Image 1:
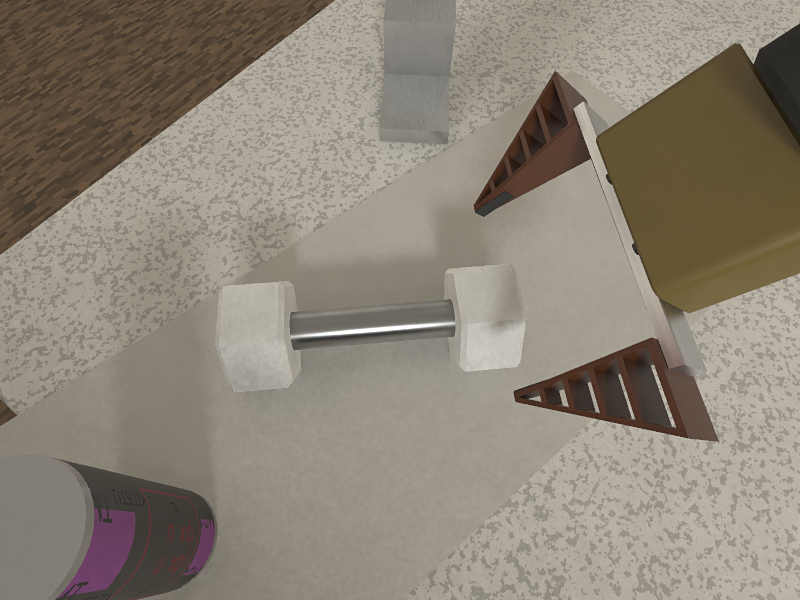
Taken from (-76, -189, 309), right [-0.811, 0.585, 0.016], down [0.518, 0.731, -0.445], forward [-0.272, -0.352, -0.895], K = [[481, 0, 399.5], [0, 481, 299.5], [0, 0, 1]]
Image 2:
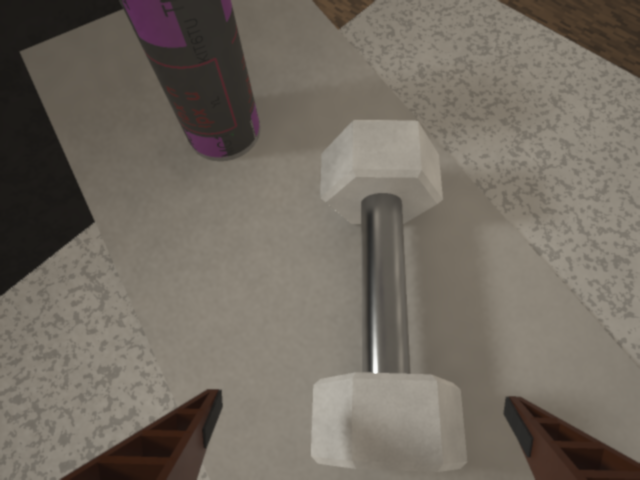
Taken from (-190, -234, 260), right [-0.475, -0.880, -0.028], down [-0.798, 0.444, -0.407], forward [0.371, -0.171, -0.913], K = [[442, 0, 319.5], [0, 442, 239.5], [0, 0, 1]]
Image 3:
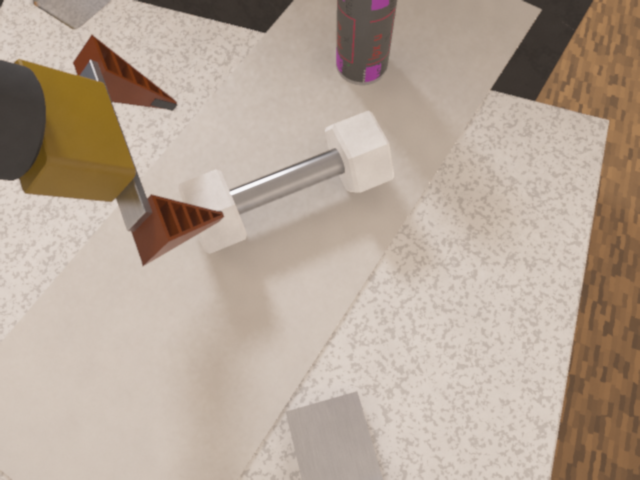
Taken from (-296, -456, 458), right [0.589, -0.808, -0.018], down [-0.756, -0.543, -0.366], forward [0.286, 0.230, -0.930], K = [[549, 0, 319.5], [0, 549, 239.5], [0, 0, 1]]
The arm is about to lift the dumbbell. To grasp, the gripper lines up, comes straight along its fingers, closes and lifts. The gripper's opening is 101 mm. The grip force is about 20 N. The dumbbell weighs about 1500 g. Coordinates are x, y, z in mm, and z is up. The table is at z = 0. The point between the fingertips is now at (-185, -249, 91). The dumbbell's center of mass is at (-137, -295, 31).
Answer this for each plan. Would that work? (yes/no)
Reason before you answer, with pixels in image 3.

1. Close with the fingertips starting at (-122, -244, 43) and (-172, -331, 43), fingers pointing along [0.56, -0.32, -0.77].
Open fingertips: (251, 132) and (296, 228)
Their height above the table: 43 mm
Way in: clear.
The fingers overlap it by 3 mm from their tips.
They meet a corner or a slope.
That's too steep for friction to hold.
Answer: no
